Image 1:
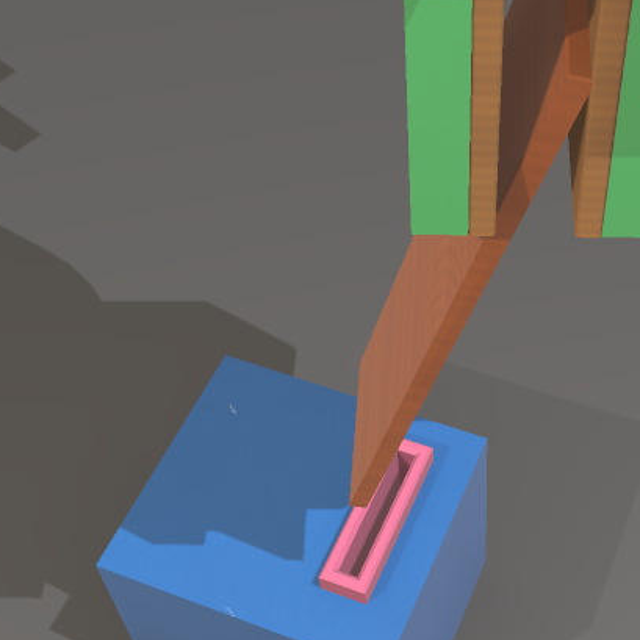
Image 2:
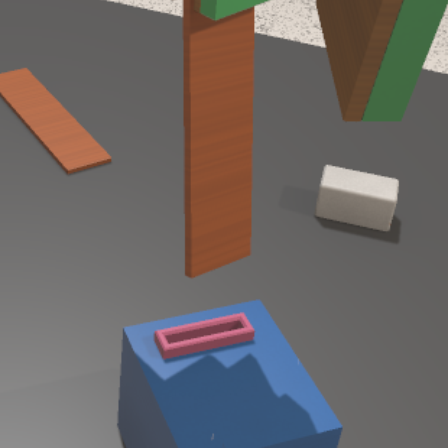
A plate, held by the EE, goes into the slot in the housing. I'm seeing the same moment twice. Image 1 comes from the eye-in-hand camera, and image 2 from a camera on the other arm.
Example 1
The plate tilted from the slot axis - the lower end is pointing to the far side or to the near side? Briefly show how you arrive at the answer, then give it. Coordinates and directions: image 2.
If it were straight, the plate would be seen about 49° from end-on
It's seen about 65° from end-on
Its back end leans 65 - 49 = 16° to the far side, so its lower end points to the near side
=> Near side

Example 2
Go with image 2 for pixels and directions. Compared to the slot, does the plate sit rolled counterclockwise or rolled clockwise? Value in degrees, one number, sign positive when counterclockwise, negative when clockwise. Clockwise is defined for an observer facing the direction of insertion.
20

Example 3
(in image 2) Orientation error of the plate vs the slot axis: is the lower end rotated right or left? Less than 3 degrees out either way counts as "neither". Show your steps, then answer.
Lower end at (218, 265)
50 mm back along its center line: (219, 60)
If it were straight, that would be at (243, 84)
The difference has a component of 27.6 px left
At about 4.68 px/mm, that's 27.6 / 4.68 = 5.9 mm
Its back end leans asin(5.9 / 50) = 7° that way, so its lower end points right
=> Right

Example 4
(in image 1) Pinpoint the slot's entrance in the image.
(377, 509)

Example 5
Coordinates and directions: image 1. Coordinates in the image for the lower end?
(362, 434)

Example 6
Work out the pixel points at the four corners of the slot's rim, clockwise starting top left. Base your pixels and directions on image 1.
(396, 447), (415, 453), (357, 575), (337, 568)

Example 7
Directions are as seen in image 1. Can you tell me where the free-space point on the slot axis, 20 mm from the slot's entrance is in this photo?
(368, 431)

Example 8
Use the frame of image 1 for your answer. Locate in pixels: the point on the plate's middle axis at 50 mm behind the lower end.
(464, 218)

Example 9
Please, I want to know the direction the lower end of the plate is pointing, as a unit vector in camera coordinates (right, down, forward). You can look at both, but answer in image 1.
[-0.26, 0.51, 0.82]

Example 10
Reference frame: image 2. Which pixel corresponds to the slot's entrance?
(204, 329)

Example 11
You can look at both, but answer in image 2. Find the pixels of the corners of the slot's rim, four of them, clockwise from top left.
(164, 333), (239, 318), (244, 325), (168, 342)

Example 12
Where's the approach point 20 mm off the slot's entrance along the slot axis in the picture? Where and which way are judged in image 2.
(212, 270)

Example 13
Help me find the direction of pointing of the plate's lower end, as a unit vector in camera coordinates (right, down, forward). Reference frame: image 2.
[0.04, 0.95, 0.30]

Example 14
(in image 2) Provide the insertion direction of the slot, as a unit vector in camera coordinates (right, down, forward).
[-0.03, 0.83, 0.56]

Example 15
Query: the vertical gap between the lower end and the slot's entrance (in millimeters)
21.3 mm

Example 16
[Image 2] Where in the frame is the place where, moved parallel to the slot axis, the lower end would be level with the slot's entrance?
(210, 329)

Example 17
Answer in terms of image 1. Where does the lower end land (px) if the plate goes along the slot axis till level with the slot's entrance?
(373, 516)

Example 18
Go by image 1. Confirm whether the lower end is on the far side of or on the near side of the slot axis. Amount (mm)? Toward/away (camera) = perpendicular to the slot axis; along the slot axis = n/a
Near side, 1.1 mm
